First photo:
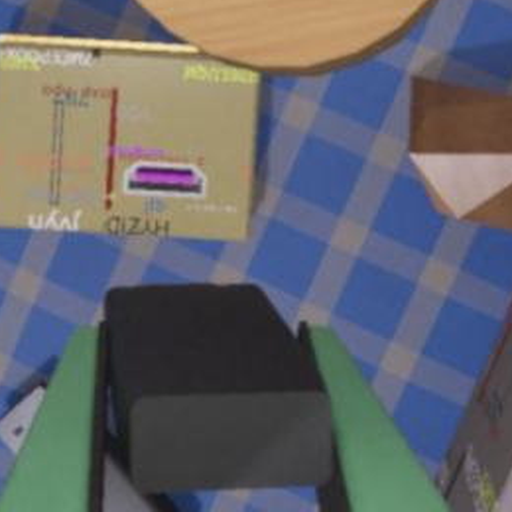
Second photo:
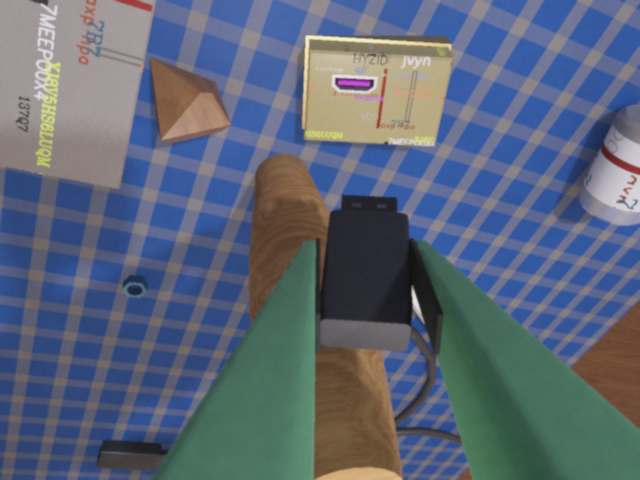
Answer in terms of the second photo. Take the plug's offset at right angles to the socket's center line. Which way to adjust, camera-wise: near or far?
Far.
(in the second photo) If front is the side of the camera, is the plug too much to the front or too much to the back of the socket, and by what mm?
Too much to the front, 1 mm.
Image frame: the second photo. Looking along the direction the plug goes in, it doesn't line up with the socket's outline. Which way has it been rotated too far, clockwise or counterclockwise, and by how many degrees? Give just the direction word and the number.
counterclockwise 3
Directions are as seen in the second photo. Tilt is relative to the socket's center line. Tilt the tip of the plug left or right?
Left
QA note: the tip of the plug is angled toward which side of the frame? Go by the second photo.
Right
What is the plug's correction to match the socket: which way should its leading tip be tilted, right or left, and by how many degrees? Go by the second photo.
Left, 5 degrees
